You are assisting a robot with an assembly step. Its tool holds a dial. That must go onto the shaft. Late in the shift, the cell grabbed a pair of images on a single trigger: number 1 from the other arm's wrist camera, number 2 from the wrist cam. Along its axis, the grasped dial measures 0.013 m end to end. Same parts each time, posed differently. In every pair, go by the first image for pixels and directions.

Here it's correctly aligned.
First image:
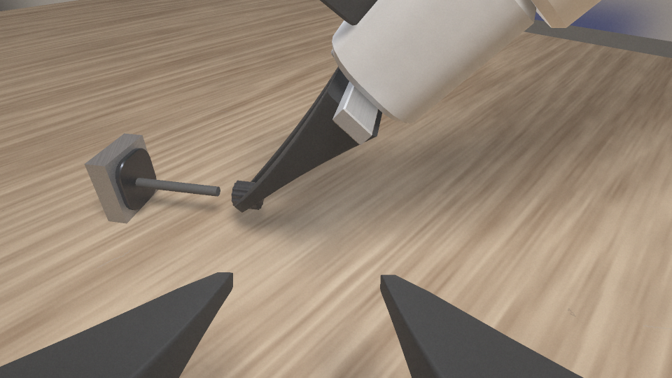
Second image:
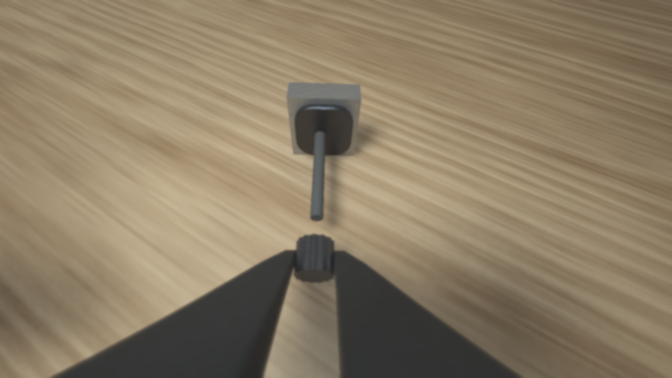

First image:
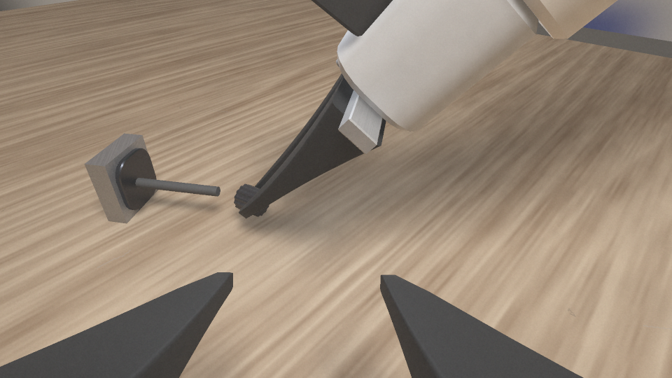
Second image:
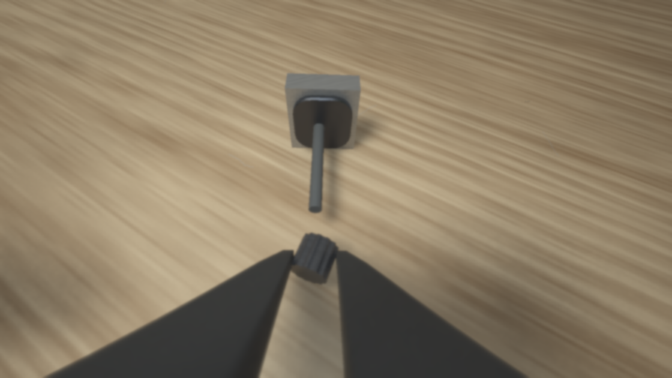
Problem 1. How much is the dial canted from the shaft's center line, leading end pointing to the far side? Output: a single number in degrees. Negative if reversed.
16

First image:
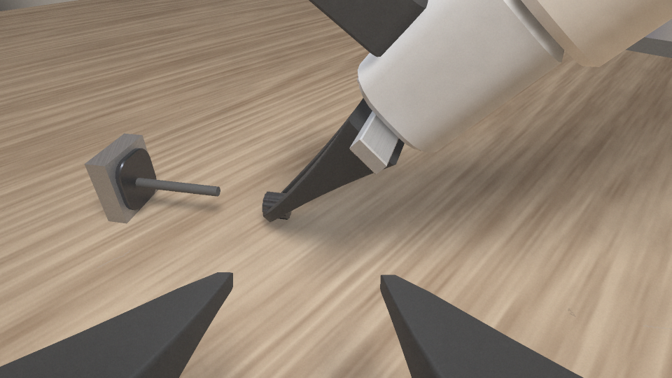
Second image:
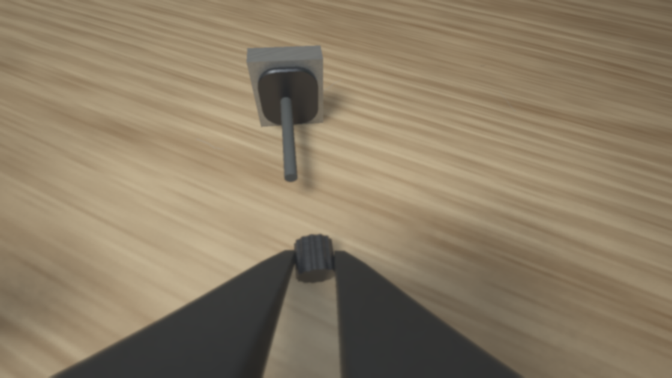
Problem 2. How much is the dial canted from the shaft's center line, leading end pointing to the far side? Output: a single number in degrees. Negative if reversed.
0

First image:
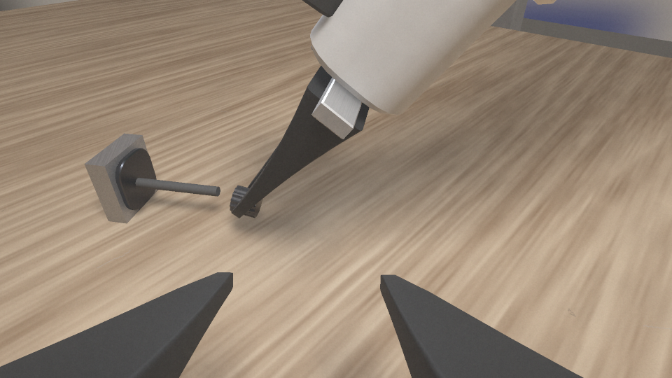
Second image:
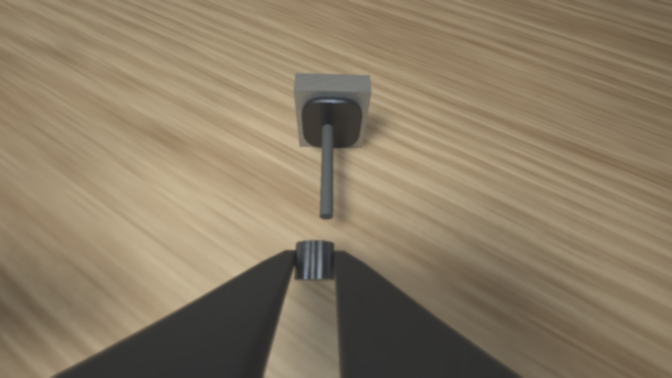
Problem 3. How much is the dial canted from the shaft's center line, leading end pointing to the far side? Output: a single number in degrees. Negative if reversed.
-8

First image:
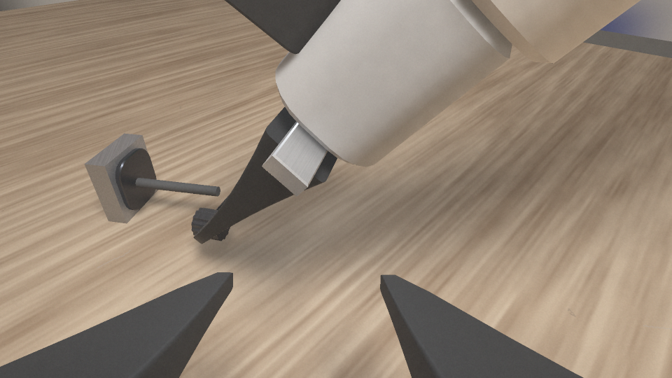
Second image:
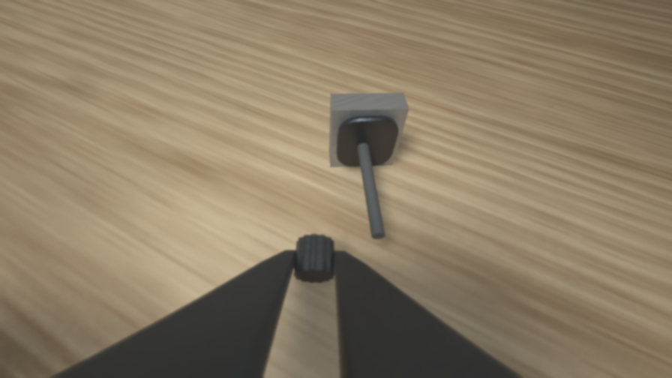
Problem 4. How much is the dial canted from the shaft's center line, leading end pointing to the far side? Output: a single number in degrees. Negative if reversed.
3
